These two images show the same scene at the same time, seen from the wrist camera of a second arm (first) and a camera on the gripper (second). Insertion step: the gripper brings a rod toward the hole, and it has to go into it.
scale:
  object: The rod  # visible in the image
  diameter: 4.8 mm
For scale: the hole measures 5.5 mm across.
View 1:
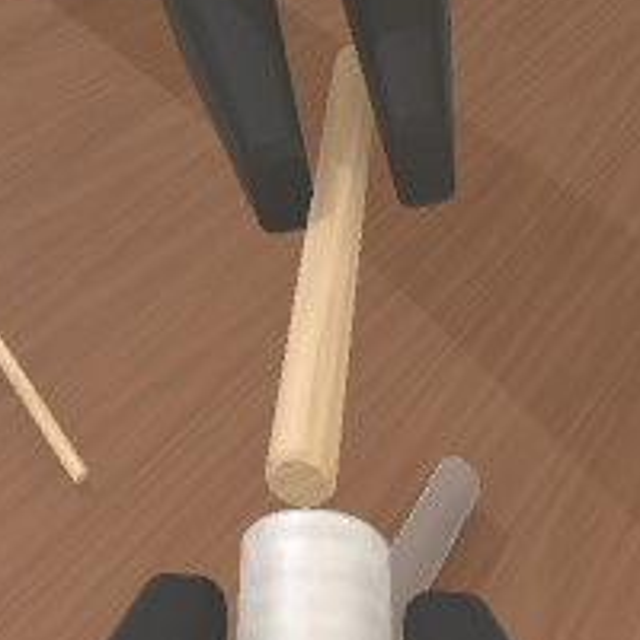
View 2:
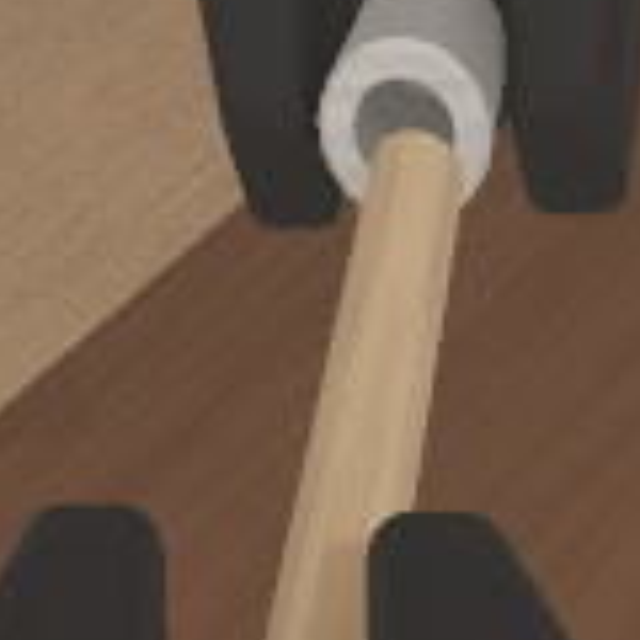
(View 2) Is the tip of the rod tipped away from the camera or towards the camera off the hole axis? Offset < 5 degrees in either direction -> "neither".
Towards
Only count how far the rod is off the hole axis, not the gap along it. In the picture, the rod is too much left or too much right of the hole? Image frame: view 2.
Too much right
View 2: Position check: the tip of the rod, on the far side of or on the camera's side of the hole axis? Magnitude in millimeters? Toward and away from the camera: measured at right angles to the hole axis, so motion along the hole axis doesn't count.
Far side, 0.1 mm
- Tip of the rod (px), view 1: (299, 483)
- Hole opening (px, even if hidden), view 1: (315, 540)
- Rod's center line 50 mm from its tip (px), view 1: (352, 93)
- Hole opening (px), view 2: (403, 131)
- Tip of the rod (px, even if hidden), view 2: (418, 164)
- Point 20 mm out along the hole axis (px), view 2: (360, 269)
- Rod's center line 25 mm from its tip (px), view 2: (340, 580)
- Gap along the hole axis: 3.6 mm
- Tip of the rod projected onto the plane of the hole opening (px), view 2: (424, 143)
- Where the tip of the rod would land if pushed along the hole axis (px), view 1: (298, 544)
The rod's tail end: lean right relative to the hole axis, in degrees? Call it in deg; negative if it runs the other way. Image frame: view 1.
6
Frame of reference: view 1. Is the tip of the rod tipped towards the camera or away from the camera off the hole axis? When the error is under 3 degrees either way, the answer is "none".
Towards
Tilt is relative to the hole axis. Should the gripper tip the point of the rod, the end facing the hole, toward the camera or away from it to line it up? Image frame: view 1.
Away from it
